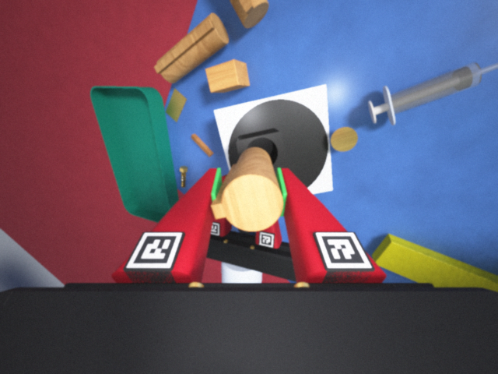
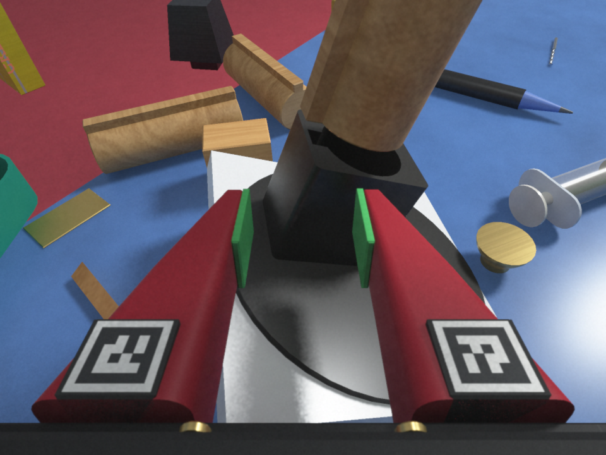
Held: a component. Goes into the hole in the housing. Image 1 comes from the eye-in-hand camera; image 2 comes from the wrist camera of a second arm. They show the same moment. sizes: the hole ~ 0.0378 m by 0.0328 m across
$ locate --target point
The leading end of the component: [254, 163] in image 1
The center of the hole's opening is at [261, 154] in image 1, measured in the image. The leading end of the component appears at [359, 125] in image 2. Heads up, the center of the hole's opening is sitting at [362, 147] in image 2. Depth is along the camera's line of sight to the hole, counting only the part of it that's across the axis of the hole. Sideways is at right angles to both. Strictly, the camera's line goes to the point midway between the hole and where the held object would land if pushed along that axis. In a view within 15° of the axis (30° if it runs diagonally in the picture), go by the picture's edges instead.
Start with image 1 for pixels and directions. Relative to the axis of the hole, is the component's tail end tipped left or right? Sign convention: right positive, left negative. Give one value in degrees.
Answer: -3
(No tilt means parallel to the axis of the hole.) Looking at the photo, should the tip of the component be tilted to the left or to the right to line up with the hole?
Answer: To the left.
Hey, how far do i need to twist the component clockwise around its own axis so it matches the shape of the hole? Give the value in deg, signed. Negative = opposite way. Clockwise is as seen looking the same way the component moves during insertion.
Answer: 2
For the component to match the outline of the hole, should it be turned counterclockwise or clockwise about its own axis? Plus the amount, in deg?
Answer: 2° clockwise
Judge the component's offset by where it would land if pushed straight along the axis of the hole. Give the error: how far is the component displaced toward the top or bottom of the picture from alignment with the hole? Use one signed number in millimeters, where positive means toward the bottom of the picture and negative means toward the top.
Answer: +7.1 mm
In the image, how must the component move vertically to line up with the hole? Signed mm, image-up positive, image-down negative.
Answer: +7.1 mm
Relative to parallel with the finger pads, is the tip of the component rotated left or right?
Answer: right
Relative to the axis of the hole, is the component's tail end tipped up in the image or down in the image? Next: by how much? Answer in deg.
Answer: 1° up
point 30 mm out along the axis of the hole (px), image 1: [263, 160]
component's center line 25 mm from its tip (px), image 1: [254, 170]
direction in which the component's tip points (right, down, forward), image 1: [0.04, -0.33, 0.94]
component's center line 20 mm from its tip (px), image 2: [385, 68]
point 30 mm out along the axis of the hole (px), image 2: [402, 73]
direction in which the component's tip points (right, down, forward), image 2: [-0.30, 0.70, 0.64]
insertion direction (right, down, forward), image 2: [-0.35, 0.68, 0.65]
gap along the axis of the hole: 11.4 mm
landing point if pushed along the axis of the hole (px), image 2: [345, 152]
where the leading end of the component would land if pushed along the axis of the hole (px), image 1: [254, 160]
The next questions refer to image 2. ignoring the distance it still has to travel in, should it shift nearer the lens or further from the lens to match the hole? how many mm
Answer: further from the lens, 9.1 mm
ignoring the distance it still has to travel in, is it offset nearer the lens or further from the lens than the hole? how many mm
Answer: nearer the lens, 9.1 mm
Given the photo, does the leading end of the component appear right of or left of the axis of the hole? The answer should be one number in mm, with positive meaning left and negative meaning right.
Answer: 4.6
